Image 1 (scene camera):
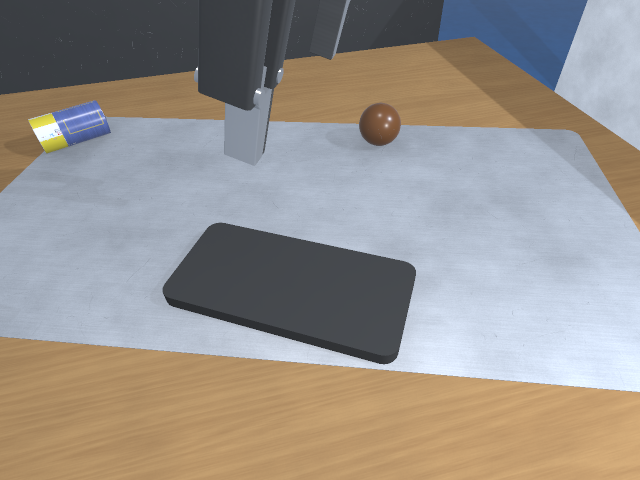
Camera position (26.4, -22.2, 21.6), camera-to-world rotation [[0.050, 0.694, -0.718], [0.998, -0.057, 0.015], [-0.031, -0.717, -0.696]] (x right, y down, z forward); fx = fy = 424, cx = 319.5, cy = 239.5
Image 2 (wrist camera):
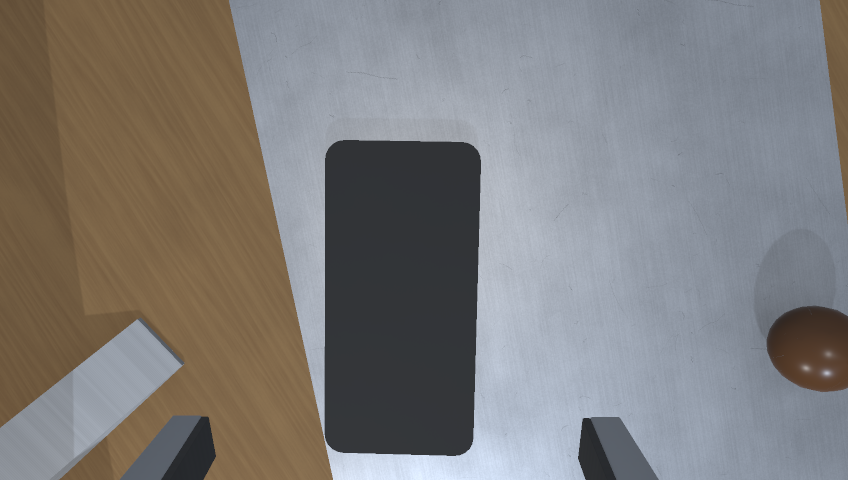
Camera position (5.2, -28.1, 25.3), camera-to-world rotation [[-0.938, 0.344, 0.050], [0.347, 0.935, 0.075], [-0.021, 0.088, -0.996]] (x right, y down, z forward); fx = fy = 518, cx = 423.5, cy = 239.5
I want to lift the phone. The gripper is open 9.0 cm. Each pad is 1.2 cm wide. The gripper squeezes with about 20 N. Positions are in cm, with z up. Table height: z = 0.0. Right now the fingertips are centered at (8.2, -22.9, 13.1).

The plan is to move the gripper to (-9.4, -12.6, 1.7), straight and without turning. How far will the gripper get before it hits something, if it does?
All the way
